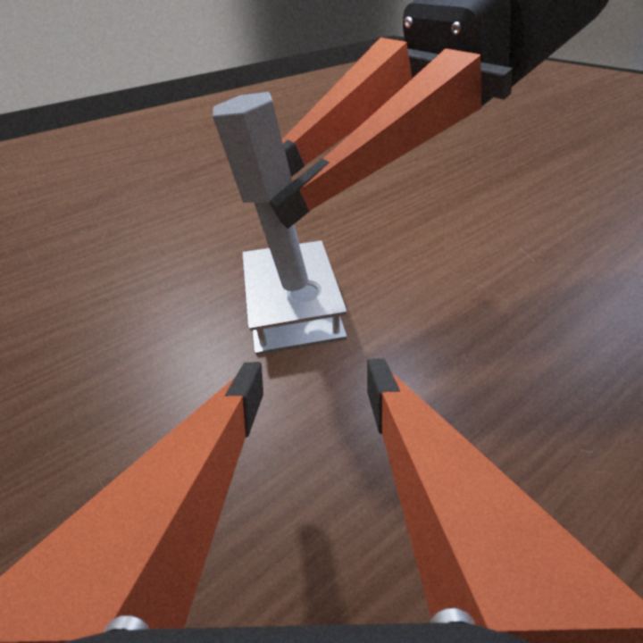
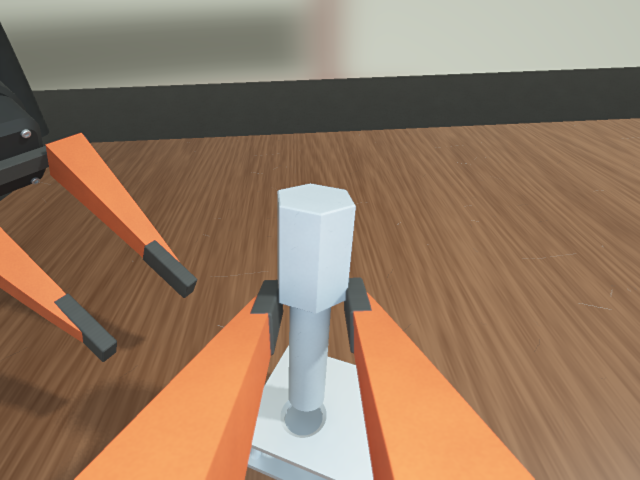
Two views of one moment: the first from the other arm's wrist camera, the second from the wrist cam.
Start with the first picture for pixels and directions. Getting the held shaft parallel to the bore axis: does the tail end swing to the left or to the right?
right
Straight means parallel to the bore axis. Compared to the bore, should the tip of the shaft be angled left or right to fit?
Left.
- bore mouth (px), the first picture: [304, 290]
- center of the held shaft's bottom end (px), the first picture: [295, 282]
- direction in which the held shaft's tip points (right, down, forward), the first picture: [0.18, 0.70, 0.69]
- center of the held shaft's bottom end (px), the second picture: [306, 396]
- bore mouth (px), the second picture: [303, 415]
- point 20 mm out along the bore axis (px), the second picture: [301, 390]
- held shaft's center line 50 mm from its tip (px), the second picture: [310, 313]
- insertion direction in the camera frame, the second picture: [0.03, 0.83, 0.56]
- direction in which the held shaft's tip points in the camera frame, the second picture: [-0.05, 0.89, 0.46]
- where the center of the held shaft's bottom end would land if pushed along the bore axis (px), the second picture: [307, 405]
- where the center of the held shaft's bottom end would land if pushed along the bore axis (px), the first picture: [296, 292]
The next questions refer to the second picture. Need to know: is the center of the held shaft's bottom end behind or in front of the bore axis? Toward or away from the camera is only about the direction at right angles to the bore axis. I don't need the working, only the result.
behind
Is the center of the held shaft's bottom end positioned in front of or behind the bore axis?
behind
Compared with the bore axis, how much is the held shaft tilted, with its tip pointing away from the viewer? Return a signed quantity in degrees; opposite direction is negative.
-6
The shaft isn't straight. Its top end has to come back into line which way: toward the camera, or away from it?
toward
